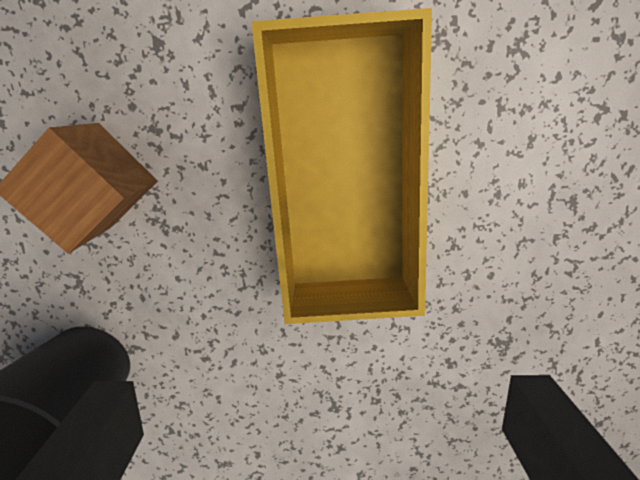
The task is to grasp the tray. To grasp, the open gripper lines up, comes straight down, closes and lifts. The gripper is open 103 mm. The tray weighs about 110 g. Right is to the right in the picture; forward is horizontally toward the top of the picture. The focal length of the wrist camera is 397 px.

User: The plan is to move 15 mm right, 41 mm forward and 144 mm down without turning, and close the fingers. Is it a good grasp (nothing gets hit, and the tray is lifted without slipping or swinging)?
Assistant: Yes

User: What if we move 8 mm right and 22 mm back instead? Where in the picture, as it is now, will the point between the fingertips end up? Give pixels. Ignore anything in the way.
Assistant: (348, 462)

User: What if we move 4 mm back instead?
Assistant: (322, 415)

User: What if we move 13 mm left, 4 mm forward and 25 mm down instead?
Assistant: (283, 340)

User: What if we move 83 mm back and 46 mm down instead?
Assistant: (320, 477)

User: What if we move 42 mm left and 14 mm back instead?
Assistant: (180, 441)

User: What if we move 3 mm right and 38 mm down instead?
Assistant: (328, 329)

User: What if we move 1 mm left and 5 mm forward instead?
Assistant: (317, 389)

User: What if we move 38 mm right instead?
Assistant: (455, 402)
